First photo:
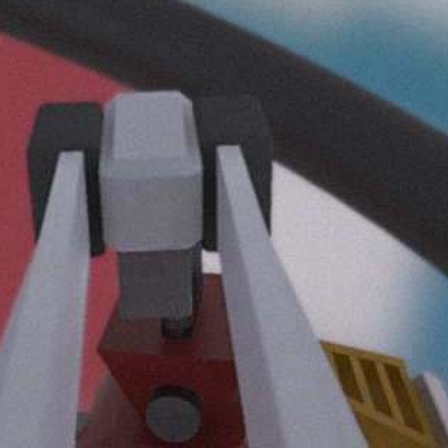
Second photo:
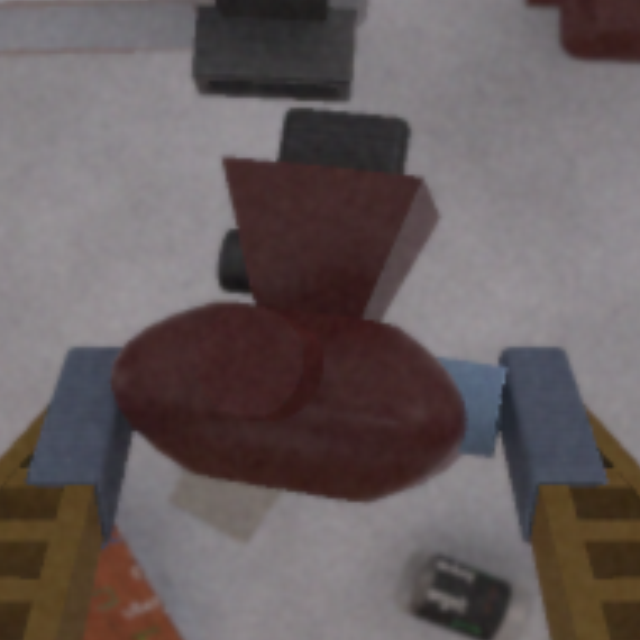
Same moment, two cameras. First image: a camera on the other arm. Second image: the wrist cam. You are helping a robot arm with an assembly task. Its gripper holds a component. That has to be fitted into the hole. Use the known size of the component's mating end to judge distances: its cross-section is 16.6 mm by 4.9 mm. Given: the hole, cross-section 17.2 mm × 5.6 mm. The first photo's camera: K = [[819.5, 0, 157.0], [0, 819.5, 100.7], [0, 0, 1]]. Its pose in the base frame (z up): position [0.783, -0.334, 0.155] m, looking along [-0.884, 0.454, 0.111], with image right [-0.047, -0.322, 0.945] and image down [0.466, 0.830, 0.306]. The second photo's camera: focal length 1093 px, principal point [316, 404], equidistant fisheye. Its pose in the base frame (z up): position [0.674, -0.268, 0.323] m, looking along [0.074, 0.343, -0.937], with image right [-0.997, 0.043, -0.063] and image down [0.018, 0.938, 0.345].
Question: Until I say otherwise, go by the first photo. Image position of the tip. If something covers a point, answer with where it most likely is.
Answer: [181, 256]
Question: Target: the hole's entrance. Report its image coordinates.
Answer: [154, 272]
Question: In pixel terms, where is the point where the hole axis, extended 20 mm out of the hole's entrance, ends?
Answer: [158, 381]
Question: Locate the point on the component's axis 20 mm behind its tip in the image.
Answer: [184, 364]
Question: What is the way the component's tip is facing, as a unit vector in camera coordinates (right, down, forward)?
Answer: [-0.04, -0.95, -0.31]
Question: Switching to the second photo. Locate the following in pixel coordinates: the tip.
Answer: [348, 117]
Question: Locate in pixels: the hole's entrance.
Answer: [272, 90]
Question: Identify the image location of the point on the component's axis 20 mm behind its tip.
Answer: [325, 267]
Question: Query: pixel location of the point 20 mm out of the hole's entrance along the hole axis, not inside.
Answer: [262, 235]
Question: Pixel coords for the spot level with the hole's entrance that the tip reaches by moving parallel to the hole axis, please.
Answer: [350, 85]
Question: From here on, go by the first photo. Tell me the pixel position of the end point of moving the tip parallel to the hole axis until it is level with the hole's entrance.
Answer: [180, 233]
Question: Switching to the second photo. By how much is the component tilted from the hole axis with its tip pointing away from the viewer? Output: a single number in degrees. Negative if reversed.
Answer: 0.1
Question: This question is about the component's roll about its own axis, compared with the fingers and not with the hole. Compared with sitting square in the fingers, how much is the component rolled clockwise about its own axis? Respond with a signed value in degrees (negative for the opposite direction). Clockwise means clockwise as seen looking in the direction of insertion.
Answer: -11.5
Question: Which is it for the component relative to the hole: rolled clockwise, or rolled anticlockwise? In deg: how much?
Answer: 11.6° anticlockwise
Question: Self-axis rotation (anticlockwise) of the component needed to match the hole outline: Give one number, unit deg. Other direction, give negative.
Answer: -11.6
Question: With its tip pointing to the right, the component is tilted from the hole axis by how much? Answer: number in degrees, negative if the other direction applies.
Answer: 5.3
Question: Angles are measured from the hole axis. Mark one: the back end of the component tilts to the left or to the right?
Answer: left
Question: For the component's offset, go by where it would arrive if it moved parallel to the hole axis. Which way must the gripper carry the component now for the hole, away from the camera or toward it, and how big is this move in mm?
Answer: Away from the camera, 4.6 mm.
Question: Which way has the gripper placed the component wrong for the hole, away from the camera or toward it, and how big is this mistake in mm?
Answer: Toward the camera, 4.6 mm.
